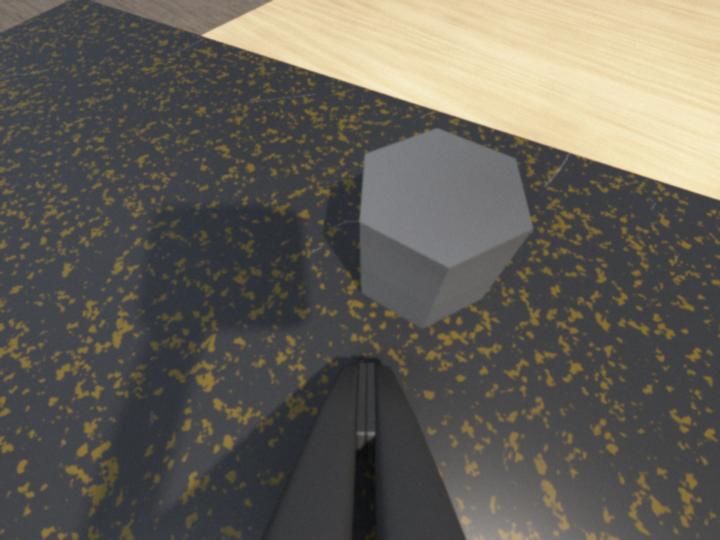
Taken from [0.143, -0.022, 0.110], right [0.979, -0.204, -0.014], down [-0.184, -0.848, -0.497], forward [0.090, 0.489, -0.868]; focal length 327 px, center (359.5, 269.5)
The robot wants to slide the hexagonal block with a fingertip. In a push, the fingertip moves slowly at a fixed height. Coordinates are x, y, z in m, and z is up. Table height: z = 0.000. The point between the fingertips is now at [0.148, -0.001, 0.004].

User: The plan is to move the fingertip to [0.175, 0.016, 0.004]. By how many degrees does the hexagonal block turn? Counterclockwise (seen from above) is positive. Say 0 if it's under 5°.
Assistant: 16

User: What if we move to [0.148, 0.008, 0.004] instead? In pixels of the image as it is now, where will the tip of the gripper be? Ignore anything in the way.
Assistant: [360, 347]

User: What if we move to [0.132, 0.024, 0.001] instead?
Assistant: [308, 317]

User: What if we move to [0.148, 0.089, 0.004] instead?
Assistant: [323, 173]
